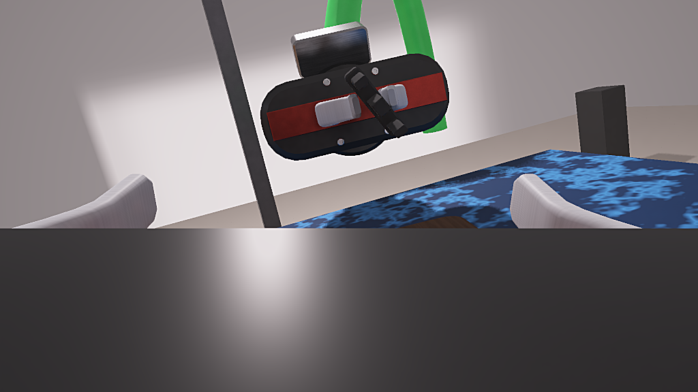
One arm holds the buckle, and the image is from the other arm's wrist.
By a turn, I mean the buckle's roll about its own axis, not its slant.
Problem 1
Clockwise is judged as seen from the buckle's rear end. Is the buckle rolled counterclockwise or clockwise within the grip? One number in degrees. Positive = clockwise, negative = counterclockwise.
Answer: 28
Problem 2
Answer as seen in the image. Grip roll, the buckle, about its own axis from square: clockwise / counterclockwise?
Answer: counterclockwise
